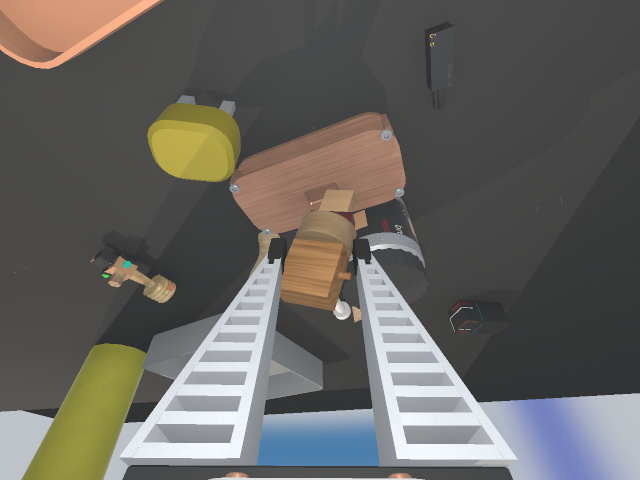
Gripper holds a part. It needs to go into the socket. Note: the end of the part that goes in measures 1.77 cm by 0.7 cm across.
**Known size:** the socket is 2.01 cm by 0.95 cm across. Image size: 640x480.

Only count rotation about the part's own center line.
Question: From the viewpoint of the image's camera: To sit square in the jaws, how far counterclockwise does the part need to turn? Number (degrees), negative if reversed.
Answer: -16

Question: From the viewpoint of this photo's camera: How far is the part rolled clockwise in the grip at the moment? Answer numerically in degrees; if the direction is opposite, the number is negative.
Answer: -16

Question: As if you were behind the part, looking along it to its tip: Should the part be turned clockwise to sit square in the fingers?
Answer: yes

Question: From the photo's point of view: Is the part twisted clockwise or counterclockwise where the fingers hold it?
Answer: counterclockwise
